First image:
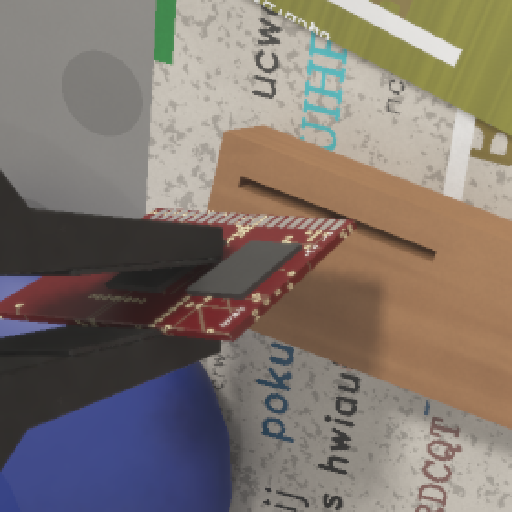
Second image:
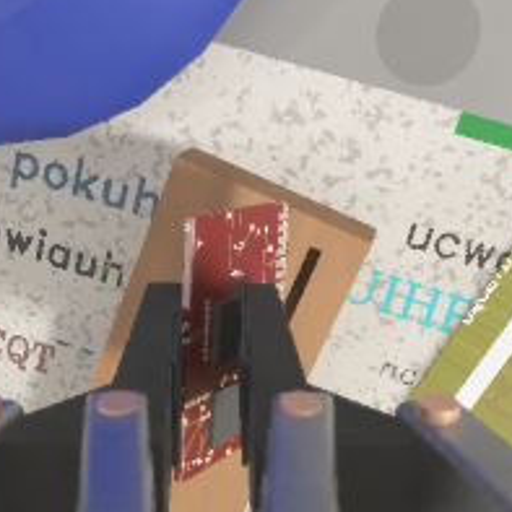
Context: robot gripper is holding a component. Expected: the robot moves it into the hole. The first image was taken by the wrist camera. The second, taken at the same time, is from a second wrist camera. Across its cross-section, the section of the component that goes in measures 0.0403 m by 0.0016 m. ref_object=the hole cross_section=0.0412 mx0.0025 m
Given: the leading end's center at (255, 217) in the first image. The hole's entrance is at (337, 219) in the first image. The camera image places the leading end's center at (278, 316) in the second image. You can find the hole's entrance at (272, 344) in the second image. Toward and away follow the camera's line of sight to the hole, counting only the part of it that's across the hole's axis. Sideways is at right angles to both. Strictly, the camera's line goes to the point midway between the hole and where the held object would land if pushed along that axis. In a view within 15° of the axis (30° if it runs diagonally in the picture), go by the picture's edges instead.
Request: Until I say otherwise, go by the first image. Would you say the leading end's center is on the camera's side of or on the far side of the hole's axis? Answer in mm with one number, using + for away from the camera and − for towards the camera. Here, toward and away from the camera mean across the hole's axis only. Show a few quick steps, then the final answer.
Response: The first image: leading end at (255, 217), hole at (337, 219)
The second image: leading end at (278, 316), hole at (272, 344)
Let g be the gap along the axis, d the offset away from the first image's camera, and s the offset downward in the first image
s ≈ -5.8 mm
In the first image it looks 12.0 mm out along the axis: 0.53 g + 0.85 d + 0.03 s = 12.0
In the second image it looks -4.8 mm out along the axis: 0.39 g - 0.65 d + 0.65 s = -4.8
Solving: g = 10.4 mm, d = 7.8 mm
Final answer: 7.8
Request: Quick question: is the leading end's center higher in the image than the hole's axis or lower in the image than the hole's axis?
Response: Higher
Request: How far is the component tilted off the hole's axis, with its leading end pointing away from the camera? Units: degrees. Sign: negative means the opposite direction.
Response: -12
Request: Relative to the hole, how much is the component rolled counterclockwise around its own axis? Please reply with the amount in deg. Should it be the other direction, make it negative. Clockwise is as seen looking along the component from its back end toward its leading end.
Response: 21
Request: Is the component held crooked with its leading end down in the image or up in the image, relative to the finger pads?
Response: Up
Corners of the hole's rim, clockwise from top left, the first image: (240, 175), (436, 251), (433, 262), (237, 187)
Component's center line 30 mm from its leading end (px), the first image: (110, 321)
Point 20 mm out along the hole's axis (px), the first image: (273, 246)
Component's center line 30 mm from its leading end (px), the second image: (186, 352)
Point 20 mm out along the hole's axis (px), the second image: (250, 384)
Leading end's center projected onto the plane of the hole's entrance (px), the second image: (288, 298)
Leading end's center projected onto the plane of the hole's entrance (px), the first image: (290, 205)
